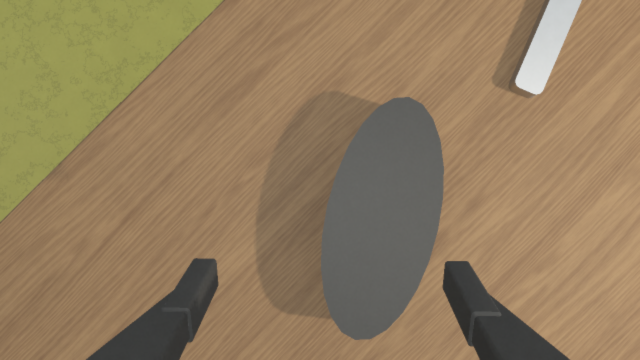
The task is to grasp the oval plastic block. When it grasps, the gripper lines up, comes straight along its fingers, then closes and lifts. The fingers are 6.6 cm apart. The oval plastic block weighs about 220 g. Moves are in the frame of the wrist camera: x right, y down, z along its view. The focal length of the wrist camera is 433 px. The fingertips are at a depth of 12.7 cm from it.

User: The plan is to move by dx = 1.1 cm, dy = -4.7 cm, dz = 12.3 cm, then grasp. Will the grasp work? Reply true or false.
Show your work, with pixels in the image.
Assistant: Open fingertips: (287, 146) and (402, 146)
Their height above the table: 3.1 cm
Way in: a finger hits the oval plastic block at (414, 156).
Answer: false
